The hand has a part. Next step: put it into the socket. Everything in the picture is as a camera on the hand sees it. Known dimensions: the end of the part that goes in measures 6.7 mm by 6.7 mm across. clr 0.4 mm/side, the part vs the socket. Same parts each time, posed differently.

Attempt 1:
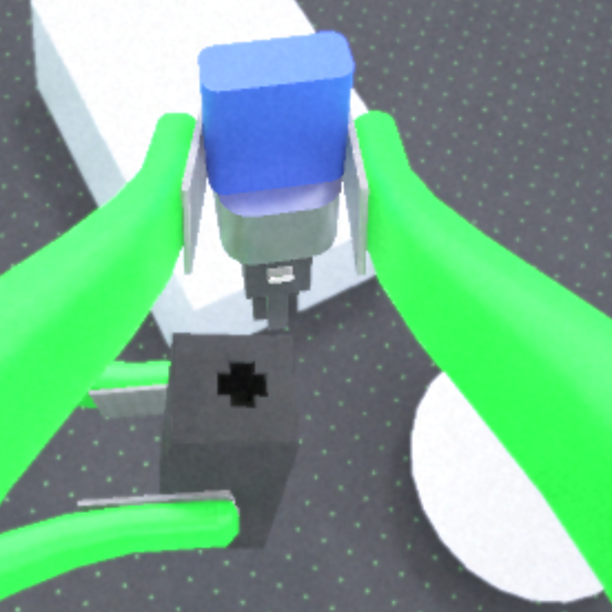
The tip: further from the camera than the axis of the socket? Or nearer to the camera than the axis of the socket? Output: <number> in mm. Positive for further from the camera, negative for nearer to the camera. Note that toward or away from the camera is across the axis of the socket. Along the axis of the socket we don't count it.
4.7
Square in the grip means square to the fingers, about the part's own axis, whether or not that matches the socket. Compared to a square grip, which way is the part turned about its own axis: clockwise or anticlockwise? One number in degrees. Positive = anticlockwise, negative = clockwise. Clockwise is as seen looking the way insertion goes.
9.8
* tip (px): [274, 310]
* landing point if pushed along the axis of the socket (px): [261, 361]
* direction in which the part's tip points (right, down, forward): [0.01, 0.66, 0.75]

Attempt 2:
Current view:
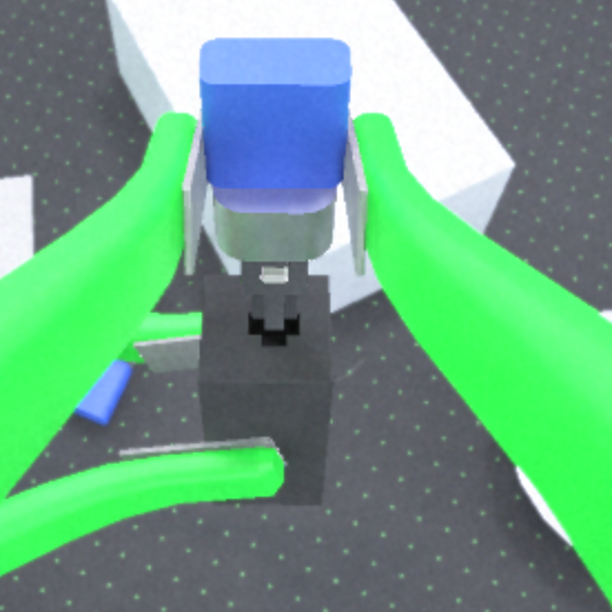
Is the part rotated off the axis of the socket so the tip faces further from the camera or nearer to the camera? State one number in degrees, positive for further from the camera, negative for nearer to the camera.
0.0
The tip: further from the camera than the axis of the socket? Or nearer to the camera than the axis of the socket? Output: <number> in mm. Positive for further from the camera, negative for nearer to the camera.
0.0
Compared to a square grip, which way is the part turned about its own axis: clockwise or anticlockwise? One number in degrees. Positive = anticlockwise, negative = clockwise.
0.0
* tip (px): [274, 310]
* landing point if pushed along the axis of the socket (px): [274, 323]
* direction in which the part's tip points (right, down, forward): [0.01, 0.66, 0.75]

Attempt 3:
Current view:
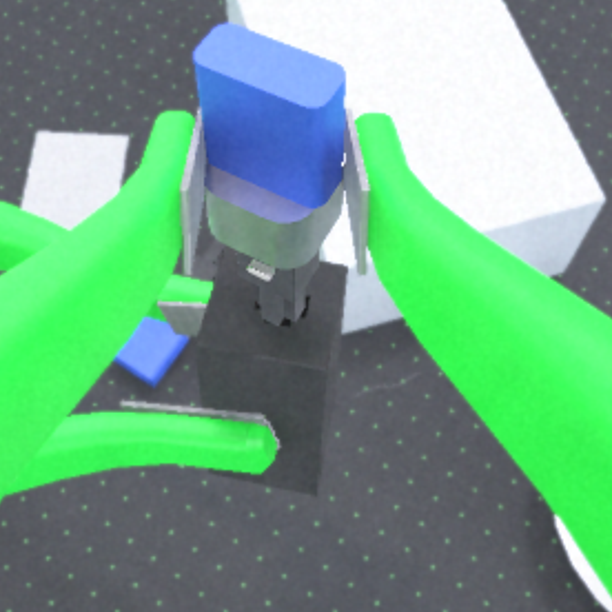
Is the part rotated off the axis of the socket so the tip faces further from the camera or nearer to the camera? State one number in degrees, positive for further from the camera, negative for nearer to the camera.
1.3
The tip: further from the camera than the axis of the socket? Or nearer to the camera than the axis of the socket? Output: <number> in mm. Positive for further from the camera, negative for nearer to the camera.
-1.4
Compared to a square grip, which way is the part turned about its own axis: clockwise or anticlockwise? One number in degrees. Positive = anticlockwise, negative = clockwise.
-29.8
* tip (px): [280, 306]
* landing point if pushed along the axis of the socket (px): [280, 309]
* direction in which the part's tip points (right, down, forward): [0.04, 0.65, 0.76]

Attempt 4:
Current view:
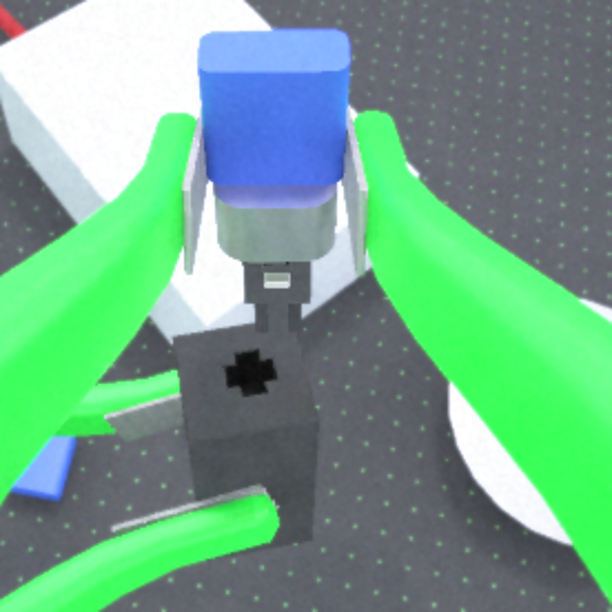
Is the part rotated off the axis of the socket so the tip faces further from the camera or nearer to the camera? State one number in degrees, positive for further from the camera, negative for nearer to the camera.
-2.9
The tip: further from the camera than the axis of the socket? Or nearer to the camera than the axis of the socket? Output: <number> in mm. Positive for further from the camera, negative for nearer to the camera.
1.2
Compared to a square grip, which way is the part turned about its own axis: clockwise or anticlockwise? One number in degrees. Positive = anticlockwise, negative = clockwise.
0.0
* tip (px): [278, 324]
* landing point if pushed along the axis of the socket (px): [278, 364]
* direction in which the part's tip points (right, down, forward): [0.02, 0.72, 0.69]

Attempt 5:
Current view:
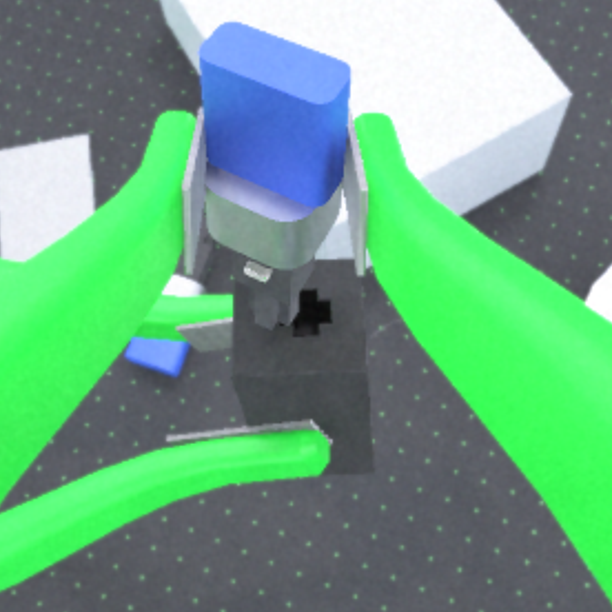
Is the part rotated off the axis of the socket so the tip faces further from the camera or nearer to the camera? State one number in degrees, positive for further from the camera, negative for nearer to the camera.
-4.1
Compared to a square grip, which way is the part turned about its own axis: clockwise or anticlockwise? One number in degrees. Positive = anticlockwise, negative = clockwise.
-28.7
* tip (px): [273, 310]
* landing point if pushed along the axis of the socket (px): [275, 316]
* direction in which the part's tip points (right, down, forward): [0.01, 0.66, 0.75]

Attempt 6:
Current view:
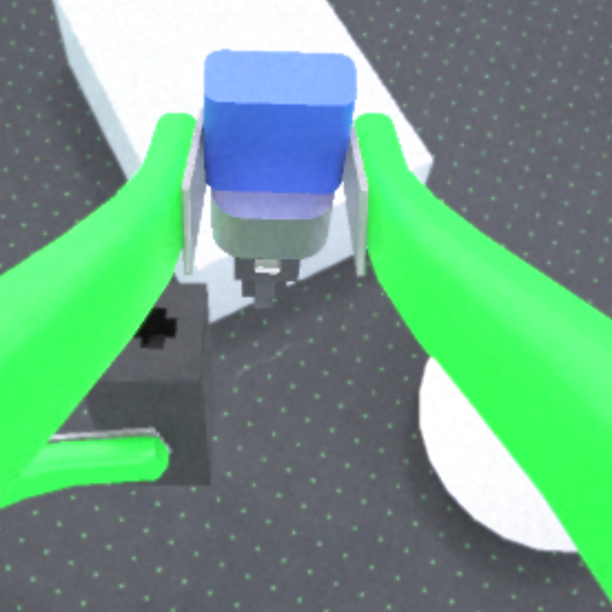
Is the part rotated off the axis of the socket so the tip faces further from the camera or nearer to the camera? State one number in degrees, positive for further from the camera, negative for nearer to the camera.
4.6
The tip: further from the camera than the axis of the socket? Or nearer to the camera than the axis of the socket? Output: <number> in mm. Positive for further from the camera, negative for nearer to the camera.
-5.8
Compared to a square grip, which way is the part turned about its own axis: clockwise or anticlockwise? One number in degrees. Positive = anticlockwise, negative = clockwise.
-0.1
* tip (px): [263, 289]
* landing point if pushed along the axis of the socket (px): [263, 348]
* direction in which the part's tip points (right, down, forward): [-0.03, 0.57, 0.82]

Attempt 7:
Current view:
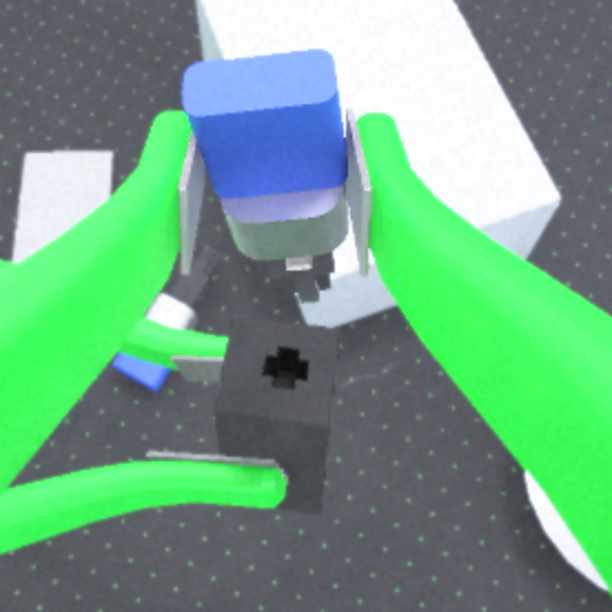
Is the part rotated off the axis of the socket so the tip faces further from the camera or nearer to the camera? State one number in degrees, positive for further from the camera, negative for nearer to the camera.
4.8
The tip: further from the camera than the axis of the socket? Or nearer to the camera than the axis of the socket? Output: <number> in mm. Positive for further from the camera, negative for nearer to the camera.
0.3
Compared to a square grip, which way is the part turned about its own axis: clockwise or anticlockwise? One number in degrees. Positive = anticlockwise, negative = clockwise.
2.6
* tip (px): [309, 283]
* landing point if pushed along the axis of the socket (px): [305, 366]
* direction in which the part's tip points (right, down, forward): [0.15, 0.55, 0.82]

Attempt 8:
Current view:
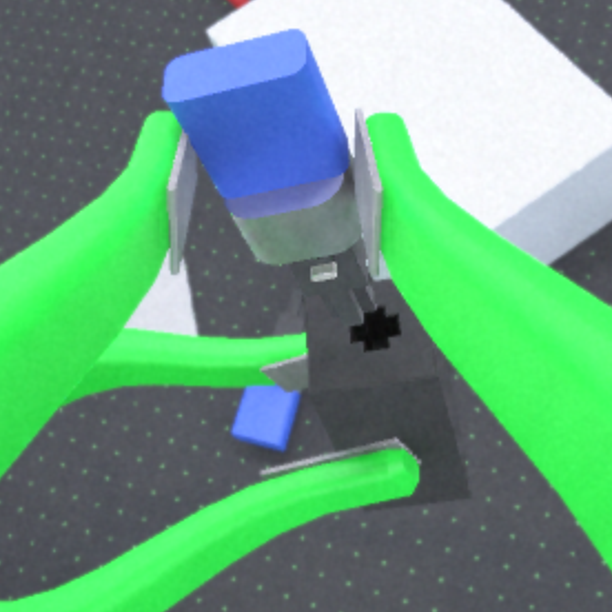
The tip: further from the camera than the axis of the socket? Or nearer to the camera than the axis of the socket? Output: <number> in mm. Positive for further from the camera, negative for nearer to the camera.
-2.5
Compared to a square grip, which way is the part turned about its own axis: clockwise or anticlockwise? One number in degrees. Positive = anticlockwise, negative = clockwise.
-0.1
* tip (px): [353, 306]
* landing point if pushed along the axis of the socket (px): [367, 344]
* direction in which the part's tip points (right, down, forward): [0.33, 0.64, 0.70]
